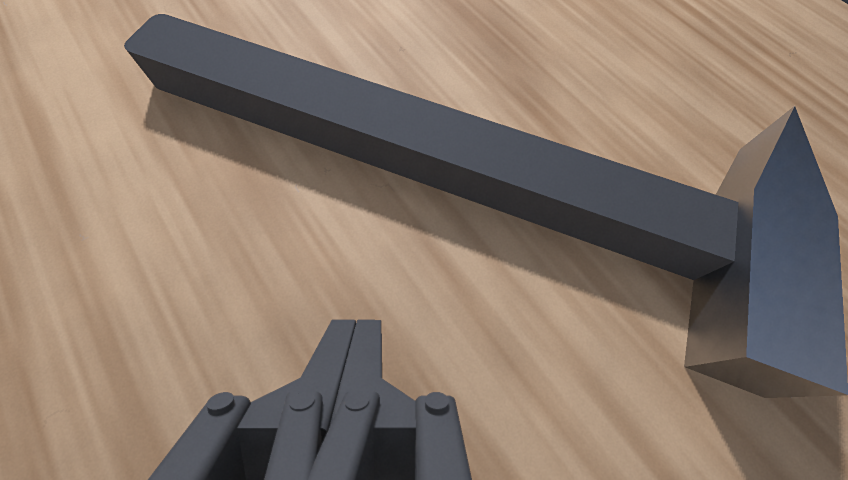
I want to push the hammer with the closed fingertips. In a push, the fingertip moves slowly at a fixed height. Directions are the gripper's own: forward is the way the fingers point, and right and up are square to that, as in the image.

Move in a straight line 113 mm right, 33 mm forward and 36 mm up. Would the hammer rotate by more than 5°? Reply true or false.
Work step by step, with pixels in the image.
The push goes from (357, 345) to (697, 200).
In the image, it goes mostly right.
The center of mass is at (707, 242). Projected to the push's height, it's at (699, 246).
The push's line passes above the center of mass.
Pushing right, above the center of mass, turns it clockwise.
Answer: true

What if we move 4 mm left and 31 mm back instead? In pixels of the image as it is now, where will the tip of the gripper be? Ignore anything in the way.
(317, 433)
